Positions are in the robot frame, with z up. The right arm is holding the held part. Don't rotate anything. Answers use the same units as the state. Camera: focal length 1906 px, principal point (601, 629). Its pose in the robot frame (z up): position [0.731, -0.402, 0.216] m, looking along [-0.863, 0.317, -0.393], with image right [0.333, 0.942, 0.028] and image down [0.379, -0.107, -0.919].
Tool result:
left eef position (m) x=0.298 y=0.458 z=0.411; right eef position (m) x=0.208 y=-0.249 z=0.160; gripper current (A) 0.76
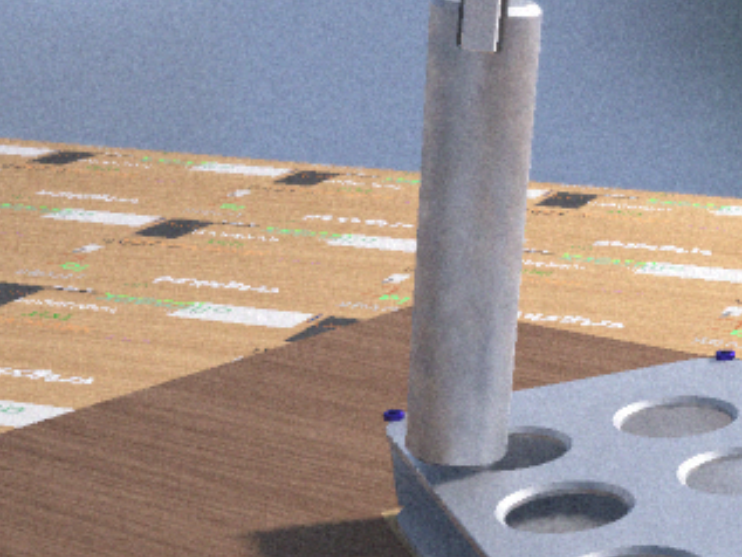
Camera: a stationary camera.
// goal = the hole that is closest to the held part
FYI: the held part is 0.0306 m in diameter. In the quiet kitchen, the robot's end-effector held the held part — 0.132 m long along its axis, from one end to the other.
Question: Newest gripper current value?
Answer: 0.76 A
